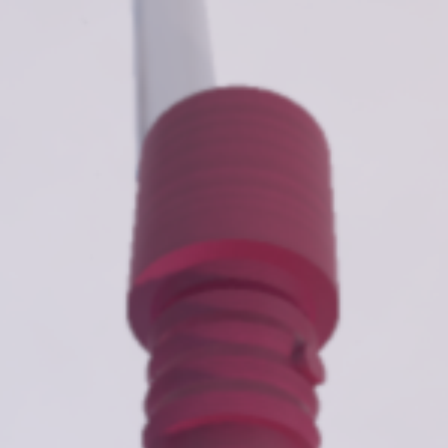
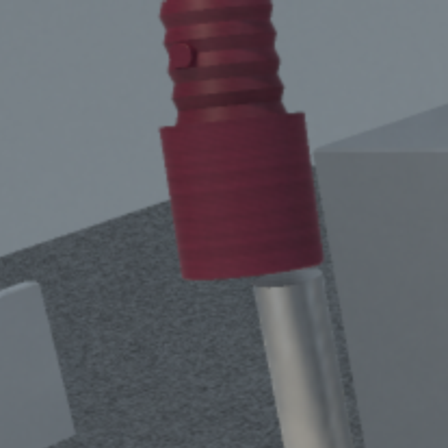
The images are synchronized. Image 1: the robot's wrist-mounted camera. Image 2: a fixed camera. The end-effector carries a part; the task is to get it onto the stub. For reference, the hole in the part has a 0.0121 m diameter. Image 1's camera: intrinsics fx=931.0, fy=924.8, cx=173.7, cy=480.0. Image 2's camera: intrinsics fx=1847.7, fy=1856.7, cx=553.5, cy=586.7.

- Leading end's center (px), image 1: (234, 166)
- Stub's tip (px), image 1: (181, 176)
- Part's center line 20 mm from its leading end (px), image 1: (232, 296)
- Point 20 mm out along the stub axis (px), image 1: (189, 285)
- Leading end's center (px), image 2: (253, 270)
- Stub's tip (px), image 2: (287, 277)
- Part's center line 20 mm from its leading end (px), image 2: (234, 138)
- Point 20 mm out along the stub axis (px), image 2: (263, 151)
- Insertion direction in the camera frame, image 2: [0.13, 0.91, 0.40]
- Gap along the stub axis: 3.0 mm
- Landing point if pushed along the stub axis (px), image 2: (257, 289)
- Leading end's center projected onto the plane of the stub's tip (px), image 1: (232, 151)

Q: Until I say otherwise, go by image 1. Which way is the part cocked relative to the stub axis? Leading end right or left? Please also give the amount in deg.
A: 5° right

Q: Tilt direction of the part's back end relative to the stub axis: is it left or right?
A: Left

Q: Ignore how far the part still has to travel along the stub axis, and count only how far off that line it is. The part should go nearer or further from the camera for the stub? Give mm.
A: Further, 2.5 mm.

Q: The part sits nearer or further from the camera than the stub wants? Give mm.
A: Nearer, 2.5 mm.

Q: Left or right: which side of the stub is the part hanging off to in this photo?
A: right

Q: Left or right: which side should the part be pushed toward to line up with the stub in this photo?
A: left

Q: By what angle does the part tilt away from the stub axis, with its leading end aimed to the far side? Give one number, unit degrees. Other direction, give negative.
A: -6

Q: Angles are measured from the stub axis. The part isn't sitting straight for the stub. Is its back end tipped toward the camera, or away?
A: Away
